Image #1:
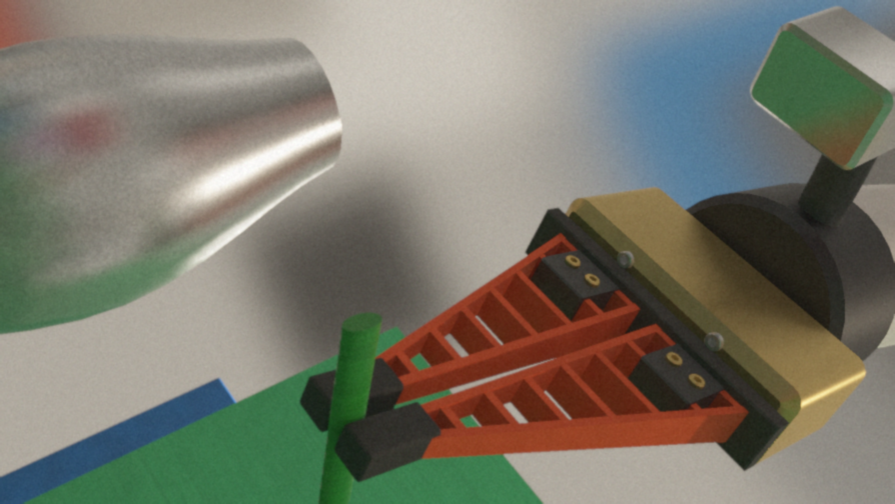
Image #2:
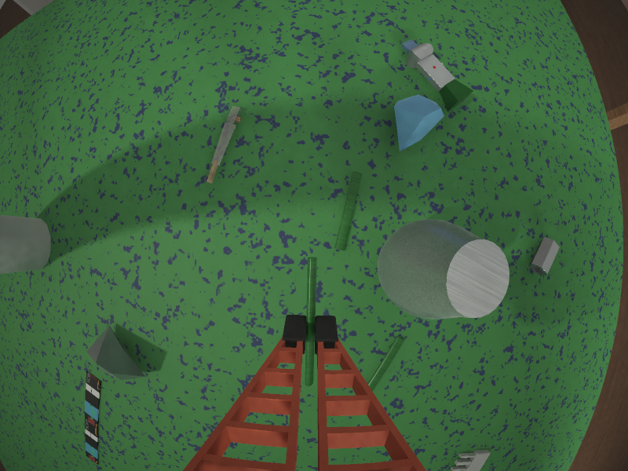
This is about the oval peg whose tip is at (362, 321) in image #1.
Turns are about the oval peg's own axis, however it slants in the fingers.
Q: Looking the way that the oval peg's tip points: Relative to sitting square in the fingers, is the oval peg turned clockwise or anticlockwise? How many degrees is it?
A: Anticlockwise, 10°

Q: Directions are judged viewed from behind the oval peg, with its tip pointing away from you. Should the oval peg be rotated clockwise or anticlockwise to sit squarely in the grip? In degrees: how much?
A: Clockwise, 10°

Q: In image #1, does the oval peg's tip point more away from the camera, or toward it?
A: Toward
